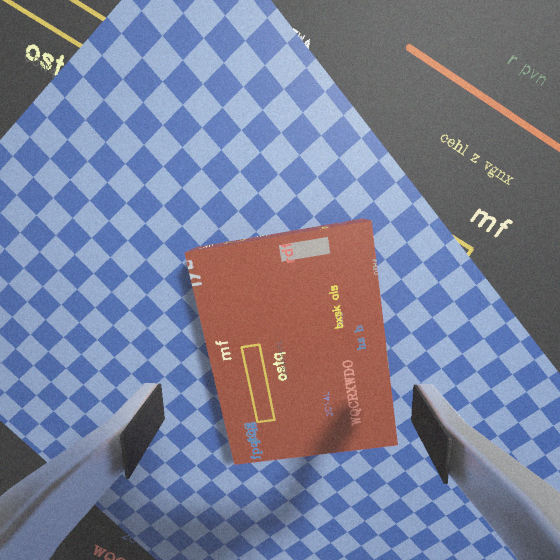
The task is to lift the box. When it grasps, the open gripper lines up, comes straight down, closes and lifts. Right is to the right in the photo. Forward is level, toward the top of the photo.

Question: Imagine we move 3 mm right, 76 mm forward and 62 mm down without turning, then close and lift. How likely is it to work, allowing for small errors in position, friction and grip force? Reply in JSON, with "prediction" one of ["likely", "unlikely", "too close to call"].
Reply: {"prediction": "unlikely"}

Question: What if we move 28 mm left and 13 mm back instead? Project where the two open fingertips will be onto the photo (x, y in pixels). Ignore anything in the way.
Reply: [102, 425] and [342, 427]

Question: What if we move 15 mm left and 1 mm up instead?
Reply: [126, 401] and [374, 403]

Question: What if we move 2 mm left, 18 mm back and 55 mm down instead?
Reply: [196, 376] and [373, 377]

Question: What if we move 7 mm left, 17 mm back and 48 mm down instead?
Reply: [184, 380] and [368, 380]

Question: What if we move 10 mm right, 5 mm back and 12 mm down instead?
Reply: [195, 396] and [424, 397]

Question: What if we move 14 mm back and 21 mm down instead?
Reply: [181, 402] and [395, 403]
